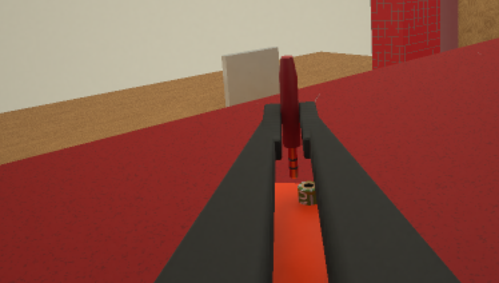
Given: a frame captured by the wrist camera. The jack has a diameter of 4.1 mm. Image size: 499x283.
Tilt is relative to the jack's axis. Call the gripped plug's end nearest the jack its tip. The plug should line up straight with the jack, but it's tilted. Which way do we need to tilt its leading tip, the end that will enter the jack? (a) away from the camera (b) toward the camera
b
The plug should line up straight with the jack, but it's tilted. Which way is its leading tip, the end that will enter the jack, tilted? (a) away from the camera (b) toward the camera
a
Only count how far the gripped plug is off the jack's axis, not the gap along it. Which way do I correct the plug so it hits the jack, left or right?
right
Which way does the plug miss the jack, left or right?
left
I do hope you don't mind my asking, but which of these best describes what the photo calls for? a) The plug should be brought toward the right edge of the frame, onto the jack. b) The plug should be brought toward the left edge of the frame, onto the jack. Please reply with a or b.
a
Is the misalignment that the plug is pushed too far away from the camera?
Yes
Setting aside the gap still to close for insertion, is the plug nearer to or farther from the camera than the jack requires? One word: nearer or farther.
farther
